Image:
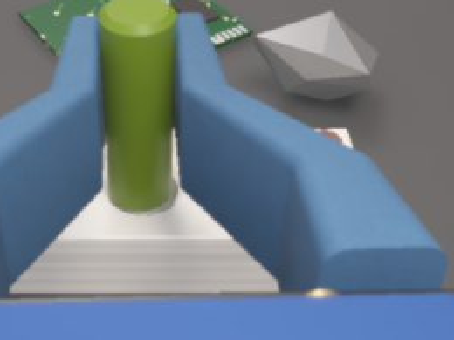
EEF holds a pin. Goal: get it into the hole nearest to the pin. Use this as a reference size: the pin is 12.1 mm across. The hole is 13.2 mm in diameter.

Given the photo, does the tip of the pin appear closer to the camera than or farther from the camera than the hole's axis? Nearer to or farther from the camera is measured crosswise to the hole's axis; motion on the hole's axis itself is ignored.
closer

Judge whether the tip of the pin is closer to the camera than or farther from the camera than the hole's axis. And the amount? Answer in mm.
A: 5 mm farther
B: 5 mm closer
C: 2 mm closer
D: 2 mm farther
C
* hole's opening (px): [143, 185]
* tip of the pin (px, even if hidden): [140, 192]
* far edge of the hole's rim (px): [143, 161]
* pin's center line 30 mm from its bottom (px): [137, 60]
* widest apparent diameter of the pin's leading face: 52 px
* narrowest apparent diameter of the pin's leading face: 37 px

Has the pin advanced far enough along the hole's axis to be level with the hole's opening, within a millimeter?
yes
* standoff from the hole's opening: 0 mm
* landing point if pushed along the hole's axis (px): [140, 193]
